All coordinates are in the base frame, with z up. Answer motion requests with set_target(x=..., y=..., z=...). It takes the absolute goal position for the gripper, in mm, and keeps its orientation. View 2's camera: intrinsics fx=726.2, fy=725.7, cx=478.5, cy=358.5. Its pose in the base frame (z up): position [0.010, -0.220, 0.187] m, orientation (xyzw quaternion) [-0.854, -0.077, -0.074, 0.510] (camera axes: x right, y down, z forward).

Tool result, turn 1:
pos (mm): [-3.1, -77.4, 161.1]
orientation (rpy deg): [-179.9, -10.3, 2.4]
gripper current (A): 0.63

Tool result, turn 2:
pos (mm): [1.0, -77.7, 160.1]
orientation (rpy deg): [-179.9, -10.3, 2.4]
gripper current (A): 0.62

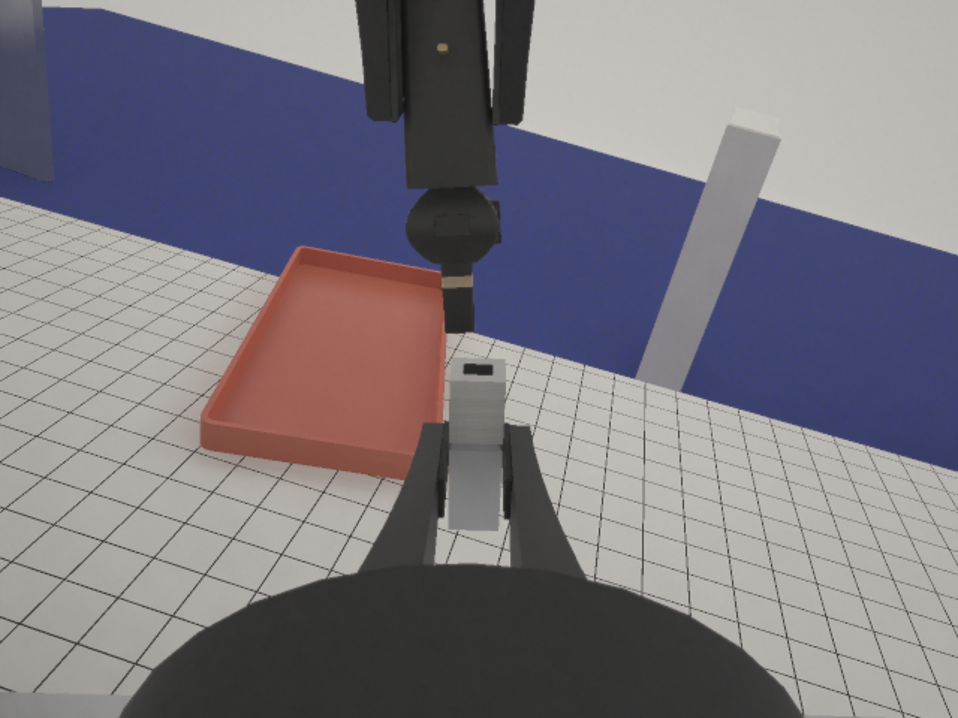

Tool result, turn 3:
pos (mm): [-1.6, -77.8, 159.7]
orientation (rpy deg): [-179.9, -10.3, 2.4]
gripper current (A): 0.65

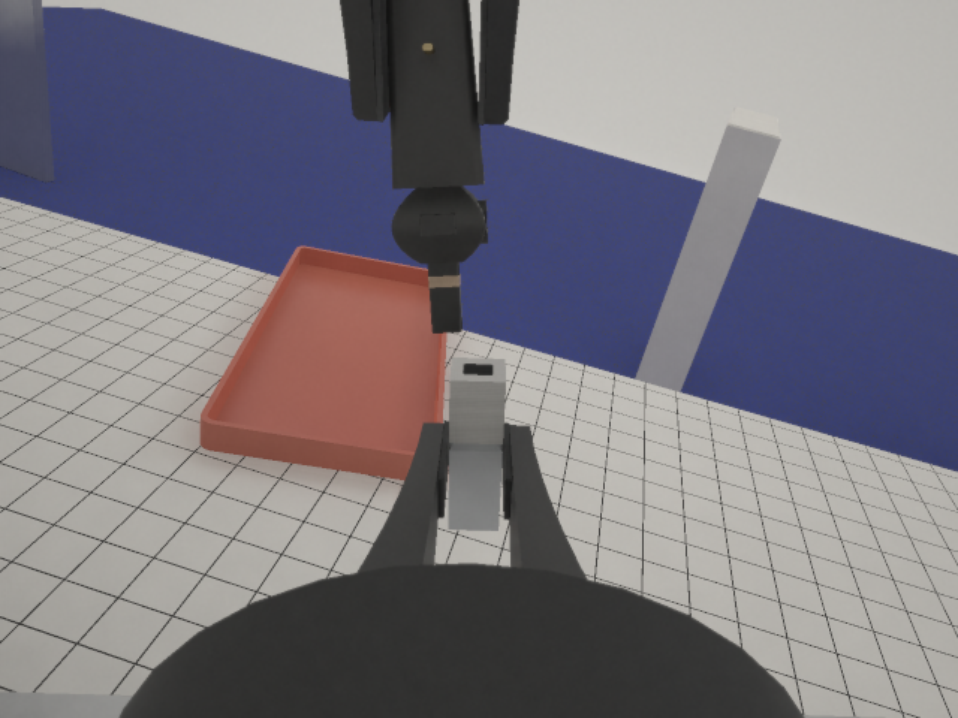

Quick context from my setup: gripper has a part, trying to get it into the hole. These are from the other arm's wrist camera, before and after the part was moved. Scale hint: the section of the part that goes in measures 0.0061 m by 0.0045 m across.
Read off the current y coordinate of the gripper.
-77.8 mm
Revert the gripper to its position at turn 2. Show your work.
Now at [-1.6, -77.8, 159.7]
Move by [2.6, 0.1, 0.4]
x: -1.6 + 2.6 = 1.0
y: -77.8 + 0.1 = -77.7
z: 159.7 + 0.4 = 160.1
So: set_target(x=1.0, y=-77.7, z=160.1)
